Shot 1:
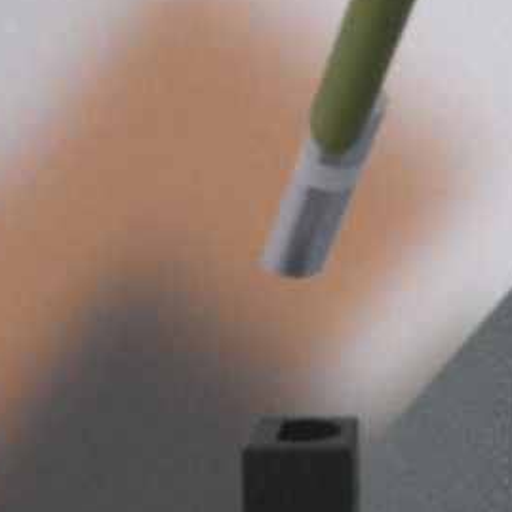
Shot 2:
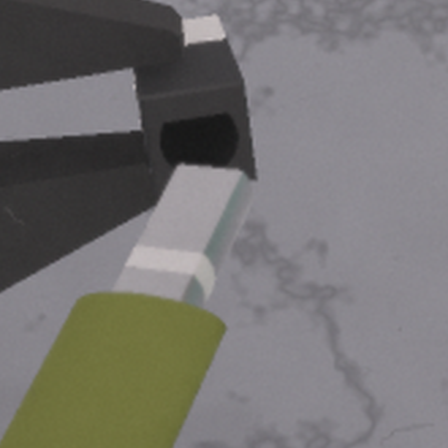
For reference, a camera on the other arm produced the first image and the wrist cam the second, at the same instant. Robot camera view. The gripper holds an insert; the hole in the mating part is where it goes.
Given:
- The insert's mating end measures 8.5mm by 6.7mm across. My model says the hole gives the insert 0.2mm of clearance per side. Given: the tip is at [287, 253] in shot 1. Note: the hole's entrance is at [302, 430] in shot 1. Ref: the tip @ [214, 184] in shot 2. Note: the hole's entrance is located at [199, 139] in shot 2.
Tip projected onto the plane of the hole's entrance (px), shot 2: [198, 127]
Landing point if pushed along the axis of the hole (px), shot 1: [290, 430]
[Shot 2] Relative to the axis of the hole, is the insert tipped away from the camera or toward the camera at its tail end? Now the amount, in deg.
19° away
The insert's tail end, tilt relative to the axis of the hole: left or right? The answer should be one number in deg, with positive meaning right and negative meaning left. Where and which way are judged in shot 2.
-30
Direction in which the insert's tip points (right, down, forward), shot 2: [0.37, -0.65, 0.67]
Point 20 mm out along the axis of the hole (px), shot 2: [215, 197]
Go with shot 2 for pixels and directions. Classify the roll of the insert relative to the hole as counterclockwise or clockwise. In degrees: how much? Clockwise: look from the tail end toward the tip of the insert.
1° clockwise
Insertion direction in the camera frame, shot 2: [-0.03, -0.31, 0.95]
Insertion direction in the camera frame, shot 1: [0.00, 0.99, 0.14]
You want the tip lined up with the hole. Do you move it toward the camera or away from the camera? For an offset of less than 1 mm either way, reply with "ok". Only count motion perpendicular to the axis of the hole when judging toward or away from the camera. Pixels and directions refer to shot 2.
Away
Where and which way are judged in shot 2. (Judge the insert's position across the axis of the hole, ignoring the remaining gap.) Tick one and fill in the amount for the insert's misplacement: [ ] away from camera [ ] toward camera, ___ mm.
Toward camera, 1.4 mm
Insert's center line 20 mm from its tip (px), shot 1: [342, 105]
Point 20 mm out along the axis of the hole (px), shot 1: [300, 253]
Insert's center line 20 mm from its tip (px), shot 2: [145, 323]
